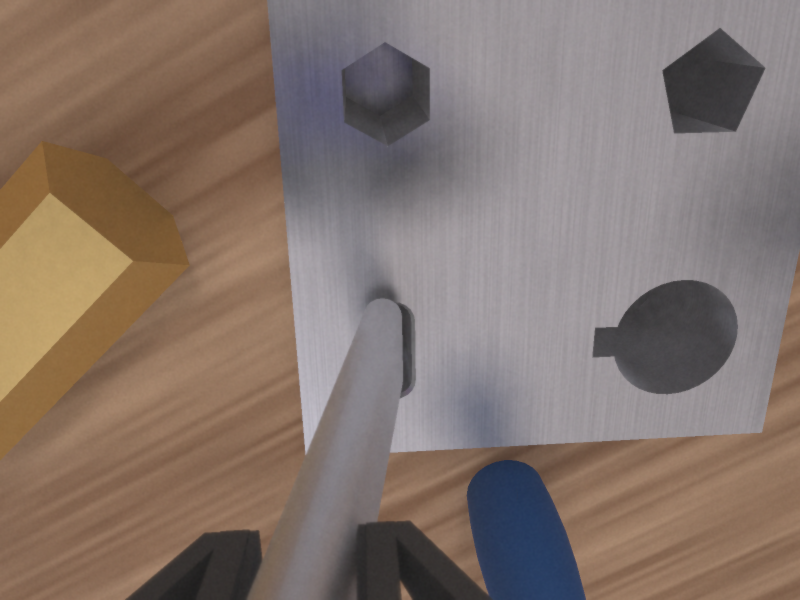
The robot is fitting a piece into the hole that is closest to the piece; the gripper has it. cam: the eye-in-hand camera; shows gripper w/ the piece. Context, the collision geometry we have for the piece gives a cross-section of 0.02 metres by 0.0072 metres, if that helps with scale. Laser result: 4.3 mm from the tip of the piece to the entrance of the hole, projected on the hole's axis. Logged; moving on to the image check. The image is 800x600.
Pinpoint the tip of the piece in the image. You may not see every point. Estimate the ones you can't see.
(383, 348)
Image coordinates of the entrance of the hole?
(393, 352)
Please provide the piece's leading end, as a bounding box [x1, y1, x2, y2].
[364, 299, 402, 395]
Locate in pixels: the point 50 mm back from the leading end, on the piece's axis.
(343, 492)
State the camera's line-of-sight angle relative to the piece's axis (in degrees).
22 deg
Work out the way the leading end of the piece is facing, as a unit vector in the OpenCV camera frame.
[0.07, -0.29, 0.95]
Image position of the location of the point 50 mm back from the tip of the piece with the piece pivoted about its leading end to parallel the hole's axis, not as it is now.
(399, 523)
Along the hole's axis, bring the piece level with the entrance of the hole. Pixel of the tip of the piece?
(382, 338)
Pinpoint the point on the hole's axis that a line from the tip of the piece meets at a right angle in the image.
(394, 361)
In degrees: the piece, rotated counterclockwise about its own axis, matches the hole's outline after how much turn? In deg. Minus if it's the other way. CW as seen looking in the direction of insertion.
0
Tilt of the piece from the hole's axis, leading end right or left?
right
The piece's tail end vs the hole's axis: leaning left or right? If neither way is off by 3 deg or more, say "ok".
left
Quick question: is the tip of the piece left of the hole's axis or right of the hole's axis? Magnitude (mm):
left, 1.8 mm
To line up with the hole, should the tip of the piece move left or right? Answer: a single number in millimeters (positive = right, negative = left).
1.8
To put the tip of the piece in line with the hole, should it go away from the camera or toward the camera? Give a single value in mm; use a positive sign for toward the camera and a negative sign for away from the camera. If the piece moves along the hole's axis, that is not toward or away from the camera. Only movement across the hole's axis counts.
-3.2
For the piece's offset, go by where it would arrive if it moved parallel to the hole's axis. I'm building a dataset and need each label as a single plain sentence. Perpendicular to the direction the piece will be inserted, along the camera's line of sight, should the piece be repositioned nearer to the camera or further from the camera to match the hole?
It should be repositioned further from the camera.
